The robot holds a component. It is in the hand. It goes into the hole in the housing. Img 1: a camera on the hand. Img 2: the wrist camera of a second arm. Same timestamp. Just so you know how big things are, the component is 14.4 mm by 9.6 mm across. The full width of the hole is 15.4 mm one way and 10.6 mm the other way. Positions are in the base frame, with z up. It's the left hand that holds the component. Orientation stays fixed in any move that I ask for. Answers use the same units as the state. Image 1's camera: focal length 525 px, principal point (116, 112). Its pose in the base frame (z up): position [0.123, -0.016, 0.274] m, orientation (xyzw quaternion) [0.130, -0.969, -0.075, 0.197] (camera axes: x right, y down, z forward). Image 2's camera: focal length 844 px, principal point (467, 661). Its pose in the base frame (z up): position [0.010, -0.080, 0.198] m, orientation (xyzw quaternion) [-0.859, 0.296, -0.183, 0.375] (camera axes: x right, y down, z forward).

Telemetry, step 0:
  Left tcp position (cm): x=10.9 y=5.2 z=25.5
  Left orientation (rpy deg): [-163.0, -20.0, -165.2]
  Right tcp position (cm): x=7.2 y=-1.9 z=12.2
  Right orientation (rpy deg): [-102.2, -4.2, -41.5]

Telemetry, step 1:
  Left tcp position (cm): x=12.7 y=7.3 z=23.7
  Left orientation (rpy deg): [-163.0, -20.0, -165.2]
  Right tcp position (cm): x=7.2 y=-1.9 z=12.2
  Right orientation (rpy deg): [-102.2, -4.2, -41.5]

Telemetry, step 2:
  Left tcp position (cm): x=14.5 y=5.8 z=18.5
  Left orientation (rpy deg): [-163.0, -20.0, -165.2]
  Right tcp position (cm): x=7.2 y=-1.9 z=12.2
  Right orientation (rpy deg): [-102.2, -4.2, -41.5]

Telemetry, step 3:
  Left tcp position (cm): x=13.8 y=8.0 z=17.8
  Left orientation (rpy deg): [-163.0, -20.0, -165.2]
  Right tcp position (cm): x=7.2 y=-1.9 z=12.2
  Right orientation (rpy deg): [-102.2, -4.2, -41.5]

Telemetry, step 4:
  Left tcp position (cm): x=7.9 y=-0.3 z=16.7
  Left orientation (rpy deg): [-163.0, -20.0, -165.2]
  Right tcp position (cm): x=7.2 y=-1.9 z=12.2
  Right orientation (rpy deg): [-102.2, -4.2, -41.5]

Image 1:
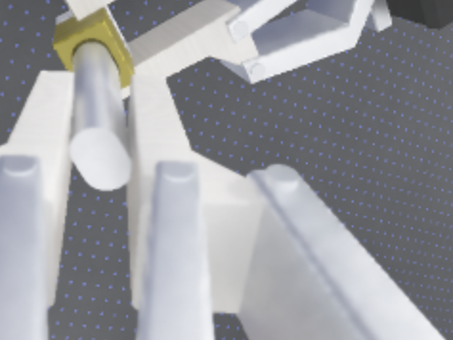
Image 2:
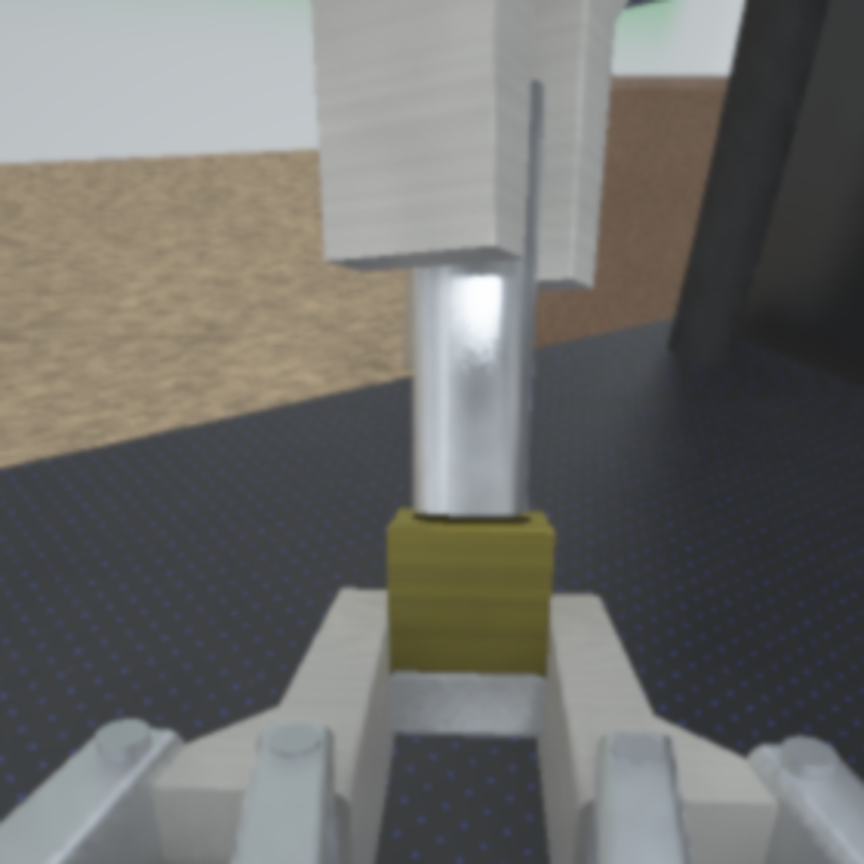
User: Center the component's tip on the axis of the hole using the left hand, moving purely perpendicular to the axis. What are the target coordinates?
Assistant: x=7.9 y=-0.3 z=16.7
